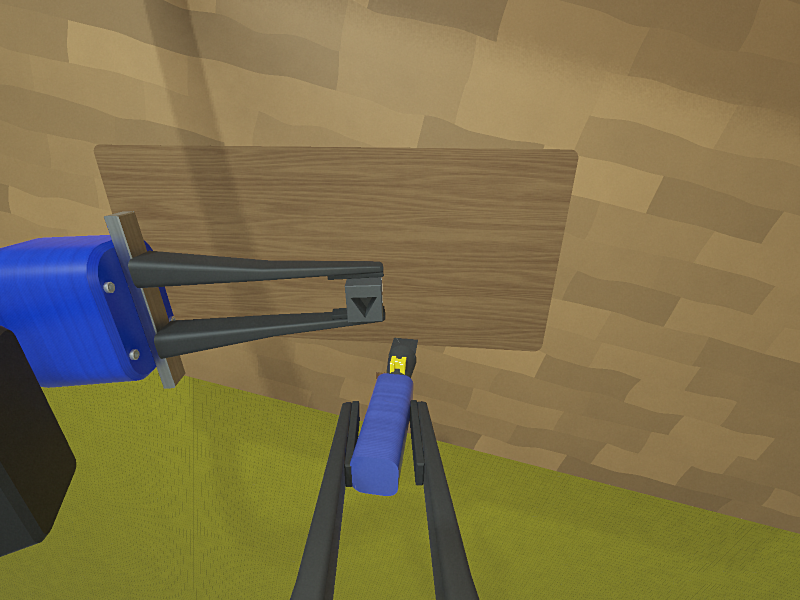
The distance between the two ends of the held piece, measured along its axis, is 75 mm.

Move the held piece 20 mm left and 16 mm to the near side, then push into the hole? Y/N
No. Tilt the held piece's back end 10° right, pivoting on its leading end. Twist it 2° counterclockwise, as seen from its back end. Then make that move, and slide it straight in.

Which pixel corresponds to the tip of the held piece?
(405, 344)

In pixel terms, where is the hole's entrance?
(364, 304)

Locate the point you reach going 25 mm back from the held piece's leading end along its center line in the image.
(398, 374)

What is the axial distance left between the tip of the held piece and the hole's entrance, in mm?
11 mm

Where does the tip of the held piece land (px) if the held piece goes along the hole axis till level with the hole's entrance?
(404, 333)
